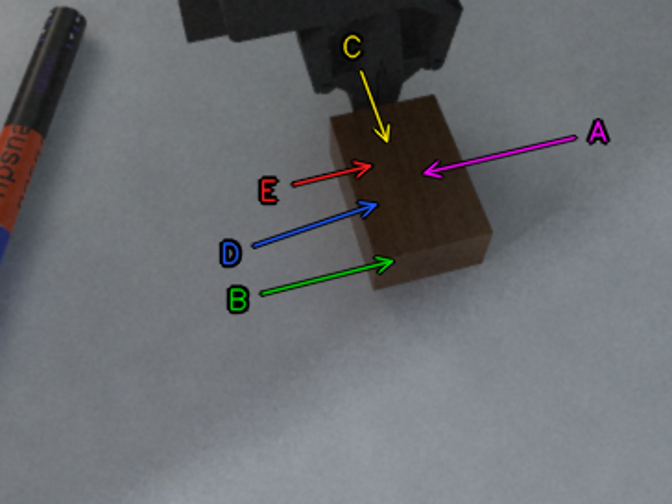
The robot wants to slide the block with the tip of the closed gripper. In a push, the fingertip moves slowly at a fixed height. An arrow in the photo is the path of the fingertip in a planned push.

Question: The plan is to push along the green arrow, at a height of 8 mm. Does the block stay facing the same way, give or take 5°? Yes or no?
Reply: No
